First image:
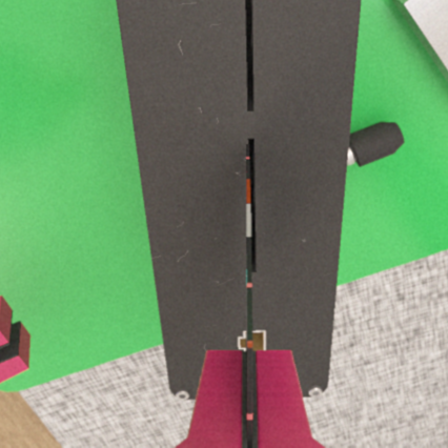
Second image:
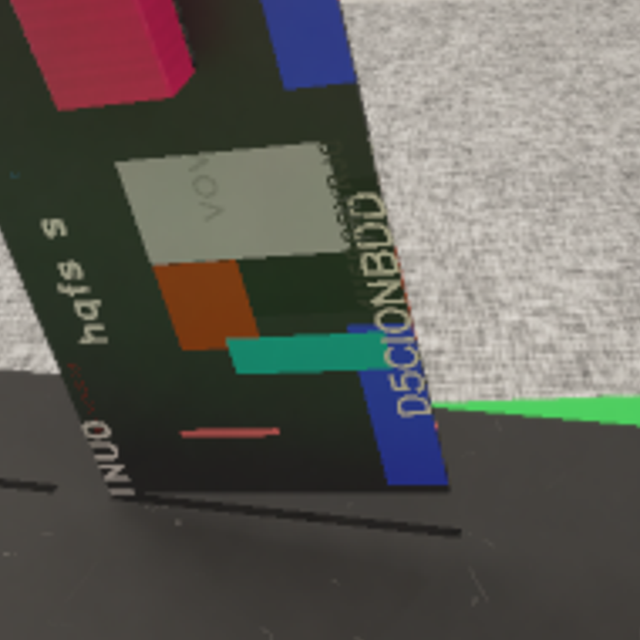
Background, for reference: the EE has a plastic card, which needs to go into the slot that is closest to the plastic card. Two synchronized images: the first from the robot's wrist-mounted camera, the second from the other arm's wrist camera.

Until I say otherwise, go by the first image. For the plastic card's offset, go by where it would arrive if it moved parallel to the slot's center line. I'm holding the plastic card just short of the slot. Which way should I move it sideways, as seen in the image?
Right.

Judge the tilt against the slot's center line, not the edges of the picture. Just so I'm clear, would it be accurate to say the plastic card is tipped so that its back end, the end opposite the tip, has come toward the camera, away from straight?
Yes

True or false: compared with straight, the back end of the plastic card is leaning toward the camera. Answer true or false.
true

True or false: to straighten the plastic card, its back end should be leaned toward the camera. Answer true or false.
false
